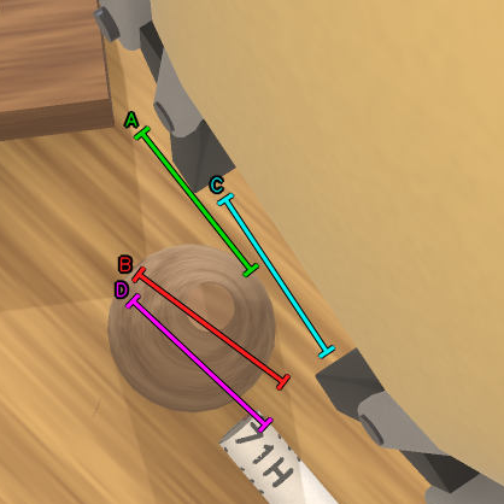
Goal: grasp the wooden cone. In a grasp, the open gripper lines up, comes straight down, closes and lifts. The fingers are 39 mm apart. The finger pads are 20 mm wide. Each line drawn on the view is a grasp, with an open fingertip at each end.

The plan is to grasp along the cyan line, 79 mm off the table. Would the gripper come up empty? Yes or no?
Yes
